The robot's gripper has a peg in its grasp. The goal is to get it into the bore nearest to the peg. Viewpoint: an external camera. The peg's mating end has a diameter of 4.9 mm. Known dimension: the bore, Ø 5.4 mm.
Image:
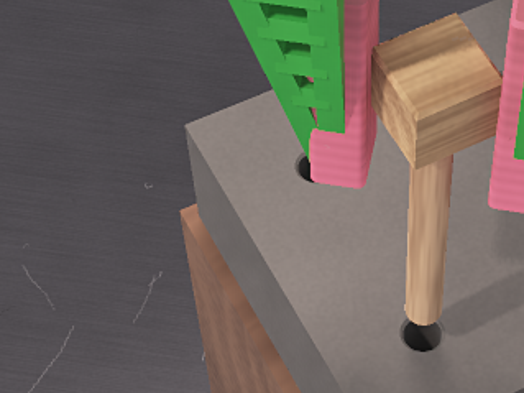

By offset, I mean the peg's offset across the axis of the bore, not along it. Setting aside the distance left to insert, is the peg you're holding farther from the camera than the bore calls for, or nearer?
Nearer
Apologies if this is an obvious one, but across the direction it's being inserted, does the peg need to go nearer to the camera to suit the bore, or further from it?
further
